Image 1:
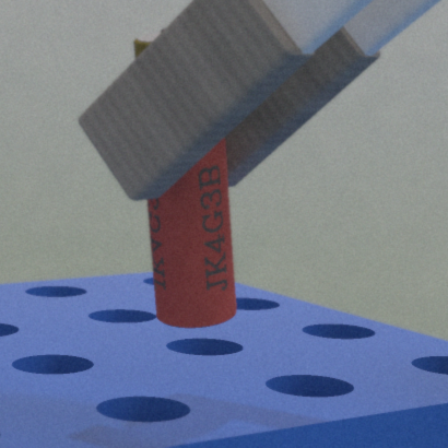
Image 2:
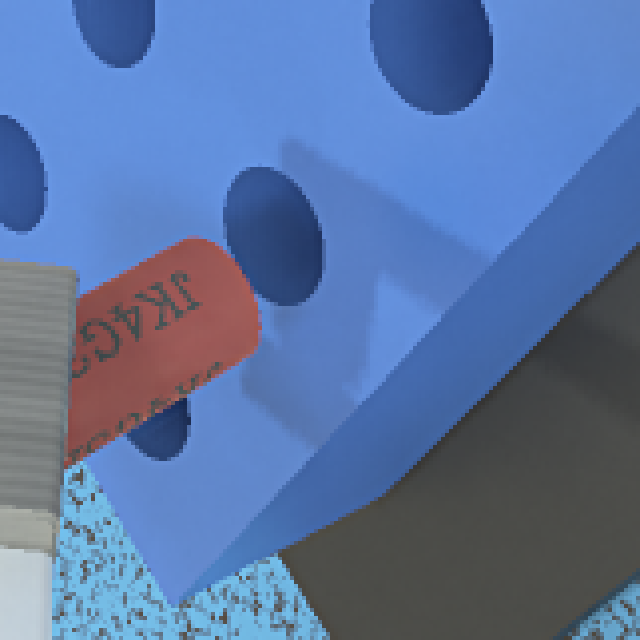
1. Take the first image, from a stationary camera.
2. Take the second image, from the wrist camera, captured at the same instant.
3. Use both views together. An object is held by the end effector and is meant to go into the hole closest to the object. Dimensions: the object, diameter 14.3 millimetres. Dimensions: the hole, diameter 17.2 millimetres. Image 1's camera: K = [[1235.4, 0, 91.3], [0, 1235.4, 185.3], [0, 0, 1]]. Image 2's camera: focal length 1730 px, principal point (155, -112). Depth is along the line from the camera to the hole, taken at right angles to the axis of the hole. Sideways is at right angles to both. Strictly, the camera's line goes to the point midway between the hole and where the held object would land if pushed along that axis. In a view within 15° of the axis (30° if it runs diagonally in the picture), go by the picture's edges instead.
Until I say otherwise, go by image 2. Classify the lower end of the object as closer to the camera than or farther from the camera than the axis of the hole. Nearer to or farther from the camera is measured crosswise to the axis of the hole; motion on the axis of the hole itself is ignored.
Closer

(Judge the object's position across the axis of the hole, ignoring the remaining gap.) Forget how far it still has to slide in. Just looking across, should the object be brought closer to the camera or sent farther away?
farther away

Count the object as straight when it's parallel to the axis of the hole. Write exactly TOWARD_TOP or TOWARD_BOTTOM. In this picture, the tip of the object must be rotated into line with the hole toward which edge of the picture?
TOWARD_BOTTOM

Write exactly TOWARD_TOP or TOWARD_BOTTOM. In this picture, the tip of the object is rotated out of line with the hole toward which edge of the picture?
TOWARD_TOP

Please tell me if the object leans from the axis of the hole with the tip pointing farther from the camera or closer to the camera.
Closer

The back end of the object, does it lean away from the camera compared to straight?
Yes

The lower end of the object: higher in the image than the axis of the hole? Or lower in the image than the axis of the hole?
Lower

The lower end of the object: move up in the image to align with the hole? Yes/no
Yes
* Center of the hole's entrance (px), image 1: (143, 408)
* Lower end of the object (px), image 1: (196, 314)
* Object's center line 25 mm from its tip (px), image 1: (186, 179)
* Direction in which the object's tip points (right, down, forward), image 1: [0.09, 0.97, 0.24]
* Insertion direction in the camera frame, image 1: [-0.01, 1.00, 0.09]
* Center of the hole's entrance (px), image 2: (272, 236)
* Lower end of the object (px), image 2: (218, 295)
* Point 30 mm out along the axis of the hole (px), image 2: (77, 306)
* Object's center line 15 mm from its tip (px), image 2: (112, 357)
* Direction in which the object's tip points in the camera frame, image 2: [0.76, -0.29, 0.58]
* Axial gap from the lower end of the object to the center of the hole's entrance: 18.0 mm
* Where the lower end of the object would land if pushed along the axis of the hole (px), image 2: (331, 252)
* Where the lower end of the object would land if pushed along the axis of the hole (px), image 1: (195, 413)

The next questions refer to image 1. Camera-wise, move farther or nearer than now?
Farther

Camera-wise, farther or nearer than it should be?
Nearer
